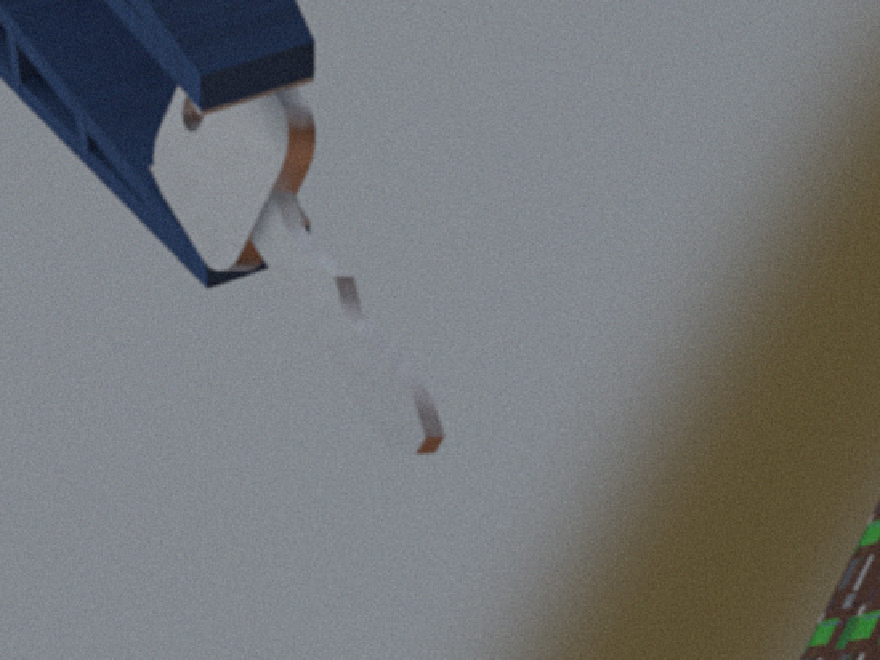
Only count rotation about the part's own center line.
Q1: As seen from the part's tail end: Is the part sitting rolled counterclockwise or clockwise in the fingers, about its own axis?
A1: Counterclockwise
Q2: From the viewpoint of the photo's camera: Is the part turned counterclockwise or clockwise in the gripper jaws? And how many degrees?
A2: Clockwise, 24 degrees
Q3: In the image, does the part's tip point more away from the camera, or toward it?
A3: Toward
